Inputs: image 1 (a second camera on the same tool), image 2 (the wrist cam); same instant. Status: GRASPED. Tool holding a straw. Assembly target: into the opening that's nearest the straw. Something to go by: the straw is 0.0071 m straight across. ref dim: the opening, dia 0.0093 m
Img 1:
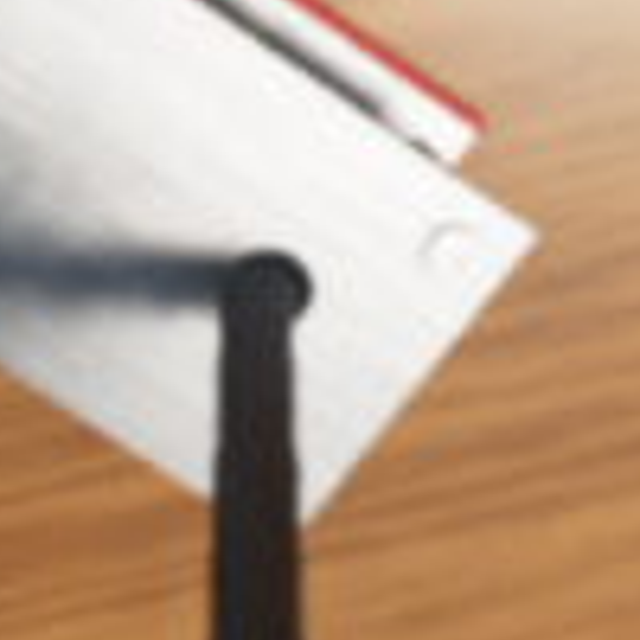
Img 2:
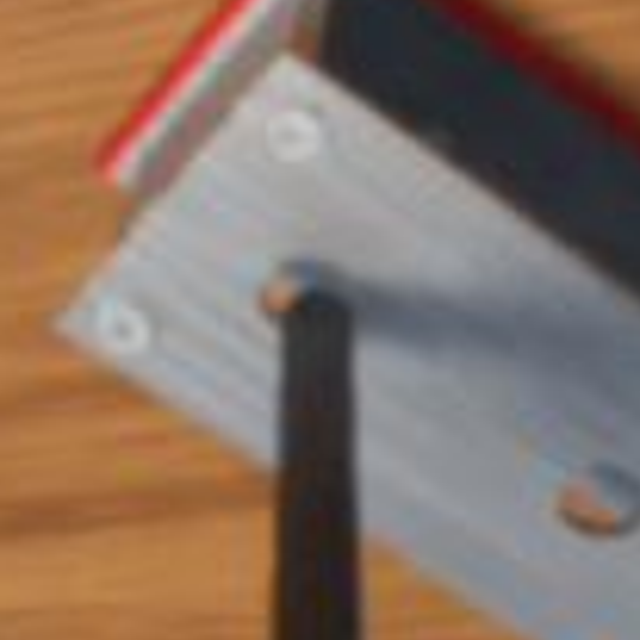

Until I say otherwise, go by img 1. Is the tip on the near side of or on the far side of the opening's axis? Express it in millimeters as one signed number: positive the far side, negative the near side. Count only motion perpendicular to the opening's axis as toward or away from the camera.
-0.9

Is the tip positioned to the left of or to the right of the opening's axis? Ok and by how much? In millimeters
1.1 mm left

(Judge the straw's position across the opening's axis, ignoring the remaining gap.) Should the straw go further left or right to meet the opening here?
right

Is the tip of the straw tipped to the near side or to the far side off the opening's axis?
Near side

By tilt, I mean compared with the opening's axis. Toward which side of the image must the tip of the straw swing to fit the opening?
Left

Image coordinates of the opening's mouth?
[266, 291]

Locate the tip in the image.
[255, 298]

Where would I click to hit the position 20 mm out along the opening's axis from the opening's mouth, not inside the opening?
[290, 382]

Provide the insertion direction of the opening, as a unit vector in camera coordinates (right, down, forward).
[-0.09, -0.26, 0.96]

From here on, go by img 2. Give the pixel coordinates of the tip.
[316, 321]

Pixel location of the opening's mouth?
[306, 298]

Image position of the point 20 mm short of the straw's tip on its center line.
[316, 432]

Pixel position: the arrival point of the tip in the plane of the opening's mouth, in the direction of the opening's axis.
[319, 304]

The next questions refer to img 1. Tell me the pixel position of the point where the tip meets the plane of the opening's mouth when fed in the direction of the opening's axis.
[253, 286]

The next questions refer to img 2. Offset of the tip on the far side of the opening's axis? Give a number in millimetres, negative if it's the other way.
0.4

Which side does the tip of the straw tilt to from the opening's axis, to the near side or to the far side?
Far side

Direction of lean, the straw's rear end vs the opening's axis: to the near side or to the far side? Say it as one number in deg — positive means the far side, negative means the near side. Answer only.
-6
